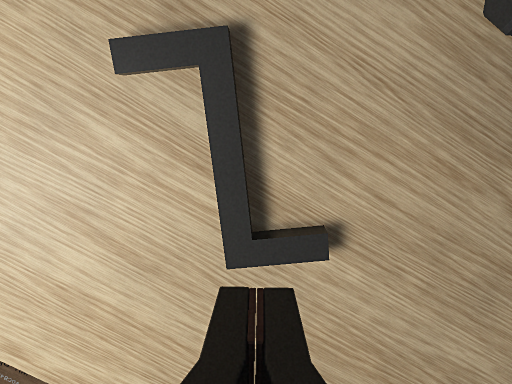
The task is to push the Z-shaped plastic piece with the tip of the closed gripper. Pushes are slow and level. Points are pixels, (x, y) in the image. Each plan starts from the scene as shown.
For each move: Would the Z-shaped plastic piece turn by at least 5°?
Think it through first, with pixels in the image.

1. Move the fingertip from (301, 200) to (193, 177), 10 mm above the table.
Center of mass: (227, 155)
Looking along the push, its line passes 21 mm left of the center of mass.
Pushing on the left turns it clockwise.
Answer: Yes.

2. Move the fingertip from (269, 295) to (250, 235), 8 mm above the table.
Center of mass: (227, 155)
Looking along the push, its line passes 3 mm left of the center of mass.
That leaves almost no lever to turn it.
Answer: No.

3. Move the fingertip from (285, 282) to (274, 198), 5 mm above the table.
Center of mass: (227, 155)
Looking along the push, its line passes 29 mm right of the center of mass.
Pushing on the right turns it counterclockwise.
Answer: Yes.

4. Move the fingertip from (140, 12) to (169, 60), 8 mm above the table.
Center of mass: (227, 155)
The line of the push goes through the center of mass.
That leaves almost no lever to turn it.
Answer: No.
